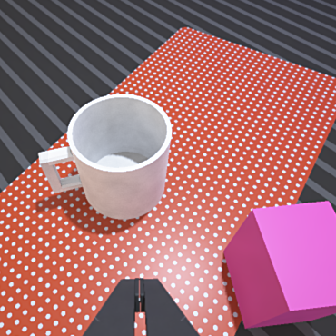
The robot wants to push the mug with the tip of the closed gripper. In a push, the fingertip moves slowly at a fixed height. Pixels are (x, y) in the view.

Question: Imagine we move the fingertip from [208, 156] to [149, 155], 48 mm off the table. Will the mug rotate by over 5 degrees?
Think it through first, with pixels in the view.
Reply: In the view, it goes mostly left.
The center of mass is at [116, 165]. Projected to the push's height, it's at [115, 155].
The push's line passes through the center of mass.
Pushing left, through the center of mass, slides it with almost no turn.
Answer: No.
